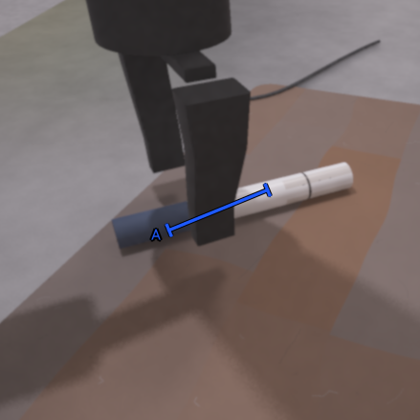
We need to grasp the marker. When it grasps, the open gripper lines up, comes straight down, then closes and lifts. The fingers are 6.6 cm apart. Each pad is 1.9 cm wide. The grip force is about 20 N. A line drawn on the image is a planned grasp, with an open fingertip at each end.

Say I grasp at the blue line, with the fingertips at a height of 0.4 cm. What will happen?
A finger hits the marker on the way in.
